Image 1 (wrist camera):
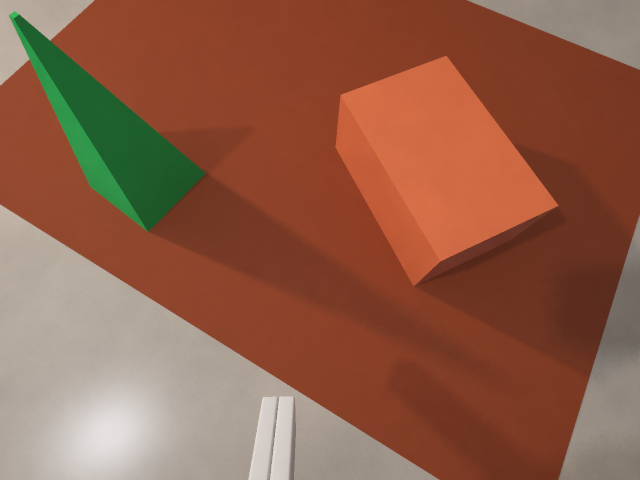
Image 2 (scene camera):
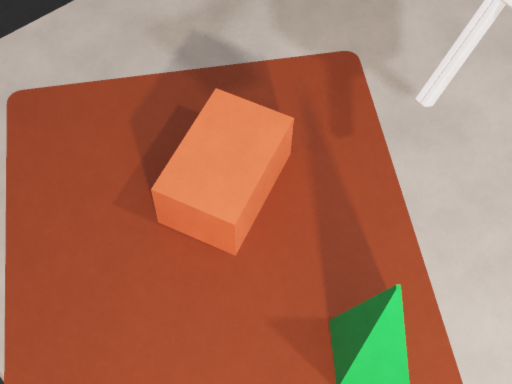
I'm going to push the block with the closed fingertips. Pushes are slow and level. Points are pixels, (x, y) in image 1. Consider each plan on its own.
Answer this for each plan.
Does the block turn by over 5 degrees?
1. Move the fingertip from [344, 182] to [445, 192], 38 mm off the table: Yes
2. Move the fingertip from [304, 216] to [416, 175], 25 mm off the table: No
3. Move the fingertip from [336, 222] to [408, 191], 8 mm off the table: No
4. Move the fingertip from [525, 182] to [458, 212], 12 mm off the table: Yes
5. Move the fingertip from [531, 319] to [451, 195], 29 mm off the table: No
